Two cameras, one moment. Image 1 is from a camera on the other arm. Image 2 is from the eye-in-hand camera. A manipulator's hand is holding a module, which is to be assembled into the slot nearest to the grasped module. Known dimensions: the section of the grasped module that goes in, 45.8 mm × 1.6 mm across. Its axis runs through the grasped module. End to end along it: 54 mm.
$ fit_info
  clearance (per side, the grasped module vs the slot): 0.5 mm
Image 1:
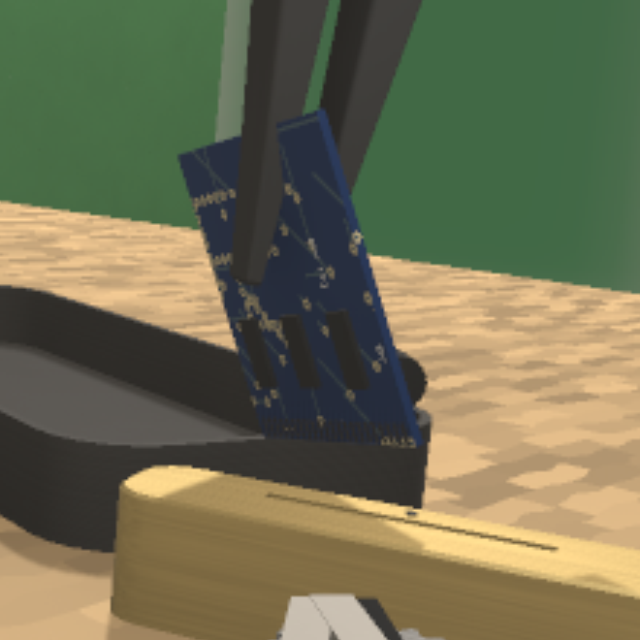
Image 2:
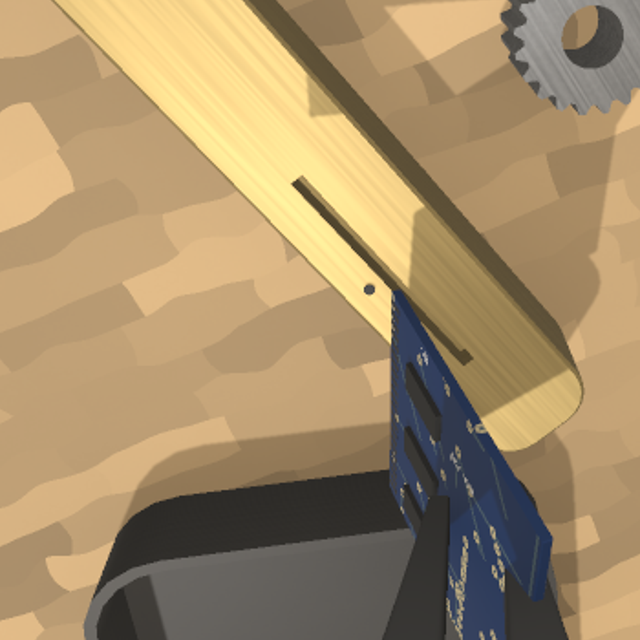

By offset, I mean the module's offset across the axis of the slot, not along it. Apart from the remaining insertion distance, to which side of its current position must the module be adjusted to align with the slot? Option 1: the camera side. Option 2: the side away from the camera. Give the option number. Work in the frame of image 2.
1
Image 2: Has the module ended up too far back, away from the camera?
Yes
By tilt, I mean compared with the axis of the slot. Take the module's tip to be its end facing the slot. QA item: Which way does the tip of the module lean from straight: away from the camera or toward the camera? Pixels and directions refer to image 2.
The tip leans 13° toward the camera.
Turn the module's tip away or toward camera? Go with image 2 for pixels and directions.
away
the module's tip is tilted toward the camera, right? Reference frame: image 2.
yes
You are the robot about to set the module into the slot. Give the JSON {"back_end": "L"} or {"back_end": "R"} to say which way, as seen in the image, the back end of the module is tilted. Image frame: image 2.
{"back_end": "R"}
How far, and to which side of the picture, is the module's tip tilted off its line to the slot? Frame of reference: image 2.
18° to the left
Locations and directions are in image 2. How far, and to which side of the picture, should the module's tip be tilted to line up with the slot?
18° to the right
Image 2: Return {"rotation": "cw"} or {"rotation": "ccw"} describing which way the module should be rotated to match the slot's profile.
{"rotation": "ccw"}
